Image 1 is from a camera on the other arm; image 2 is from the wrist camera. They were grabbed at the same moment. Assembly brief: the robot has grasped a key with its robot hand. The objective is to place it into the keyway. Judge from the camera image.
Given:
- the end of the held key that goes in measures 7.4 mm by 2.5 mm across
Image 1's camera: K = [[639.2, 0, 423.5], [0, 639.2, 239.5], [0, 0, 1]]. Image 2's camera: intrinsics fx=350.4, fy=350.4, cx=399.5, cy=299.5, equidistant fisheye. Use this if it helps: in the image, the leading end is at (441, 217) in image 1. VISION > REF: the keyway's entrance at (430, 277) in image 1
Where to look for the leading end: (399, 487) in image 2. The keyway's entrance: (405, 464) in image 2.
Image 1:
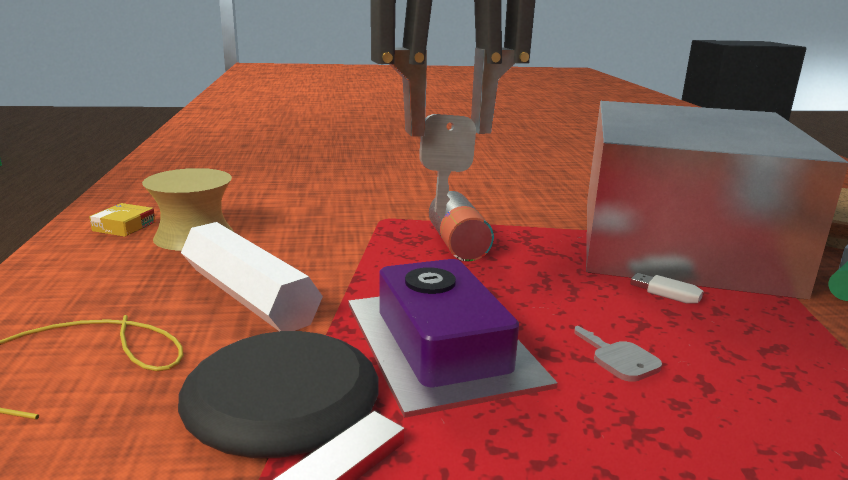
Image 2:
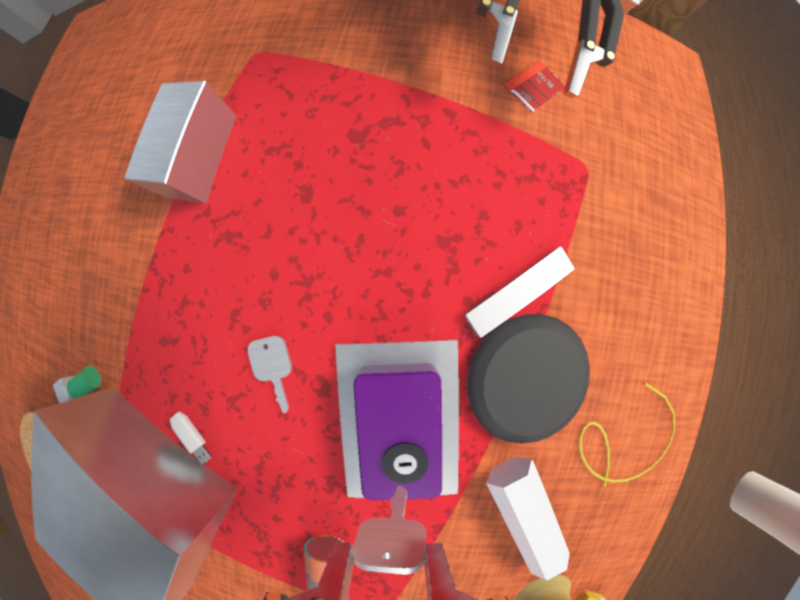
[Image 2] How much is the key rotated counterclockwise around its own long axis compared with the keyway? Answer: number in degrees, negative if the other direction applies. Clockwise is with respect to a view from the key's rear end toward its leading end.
-2
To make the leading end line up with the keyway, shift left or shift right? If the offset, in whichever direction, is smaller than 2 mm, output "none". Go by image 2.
right
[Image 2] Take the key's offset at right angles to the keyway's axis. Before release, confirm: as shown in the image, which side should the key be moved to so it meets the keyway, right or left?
Right
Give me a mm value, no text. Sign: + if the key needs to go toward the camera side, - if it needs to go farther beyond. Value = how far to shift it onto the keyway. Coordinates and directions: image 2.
-5
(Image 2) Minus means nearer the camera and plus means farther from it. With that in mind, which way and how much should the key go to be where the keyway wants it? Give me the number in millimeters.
+5 mm
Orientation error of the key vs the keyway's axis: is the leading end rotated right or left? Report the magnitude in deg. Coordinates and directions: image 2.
6 degrees right
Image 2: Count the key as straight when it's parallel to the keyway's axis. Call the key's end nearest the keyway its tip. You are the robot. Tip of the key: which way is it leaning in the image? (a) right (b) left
a
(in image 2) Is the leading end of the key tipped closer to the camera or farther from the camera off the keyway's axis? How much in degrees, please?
9 degrees closer
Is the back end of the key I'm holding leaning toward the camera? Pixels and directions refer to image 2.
No.
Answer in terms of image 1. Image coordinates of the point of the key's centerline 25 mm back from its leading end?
(445, 169)
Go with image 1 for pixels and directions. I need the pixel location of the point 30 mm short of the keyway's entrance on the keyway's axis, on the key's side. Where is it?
(432, 226)
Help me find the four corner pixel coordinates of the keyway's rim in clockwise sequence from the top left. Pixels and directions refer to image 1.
(422, 277), (436, 275), (438, 278), (424, 280)
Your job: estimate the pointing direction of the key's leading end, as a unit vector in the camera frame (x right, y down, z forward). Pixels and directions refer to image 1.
[-0.08, 0.98, 0.19]
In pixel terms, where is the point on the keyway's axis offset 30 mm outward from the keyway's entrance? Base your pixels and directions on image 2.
(406, 489)
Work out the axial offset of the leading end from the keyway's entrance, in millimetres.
36
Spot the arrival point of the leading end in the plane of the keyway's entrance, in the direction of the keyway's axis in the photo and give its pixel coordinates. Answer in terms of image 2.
(399, 457)
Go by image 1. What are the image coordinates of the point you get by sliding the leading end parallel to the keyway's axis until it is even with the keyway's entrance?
(438, 281)
